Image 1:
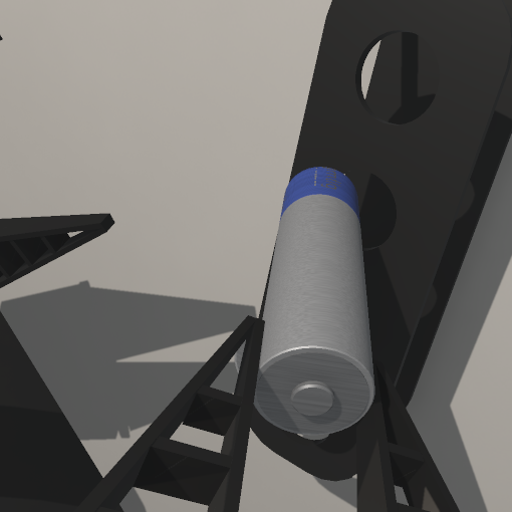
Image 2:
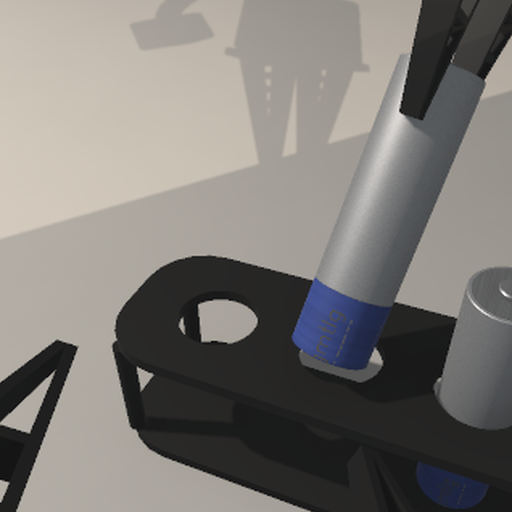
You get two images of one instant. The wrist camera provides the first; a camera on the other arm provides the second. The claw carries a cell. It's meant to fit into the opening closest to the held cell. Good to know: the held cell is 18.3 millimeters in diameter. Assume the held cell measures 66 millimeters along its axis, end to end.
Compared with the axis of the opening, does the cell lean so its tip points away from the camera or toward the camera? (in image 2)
toward
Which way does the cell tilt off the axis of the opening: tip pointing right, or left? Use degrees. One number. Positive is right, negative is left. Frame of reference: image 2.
-15
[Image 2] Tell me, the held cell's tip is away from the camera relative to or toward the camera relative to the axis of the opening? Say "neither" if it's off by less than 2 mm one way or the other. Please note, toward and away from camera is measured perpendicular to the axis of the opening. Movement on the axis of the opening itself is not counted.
toward
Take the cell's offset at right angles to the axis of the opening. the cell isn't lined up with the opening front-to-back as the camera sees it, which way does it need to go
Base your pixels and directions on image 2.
back, away from the camera
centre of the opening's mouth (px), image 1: [358, 211]
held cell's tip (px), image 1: [321, 200]
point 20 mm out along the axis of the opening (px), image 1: [320, 225]
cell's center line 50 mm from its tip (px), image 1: [315, 329]
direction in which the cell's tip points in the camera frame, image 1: [-0.03, -0.53, 0.85]
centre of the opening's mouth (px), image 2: [341, 352]
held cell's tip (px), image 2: [328, 352]
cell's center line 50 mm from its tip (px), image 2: [414, 140]
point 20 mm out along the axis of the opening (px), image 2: [348, 290]
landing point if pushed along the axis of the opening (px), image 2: [327, 372]
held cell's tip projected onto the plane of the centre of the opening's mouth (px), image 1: [334, 196]
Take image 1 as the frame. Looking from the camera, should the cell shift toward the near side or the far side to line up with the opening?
Near side
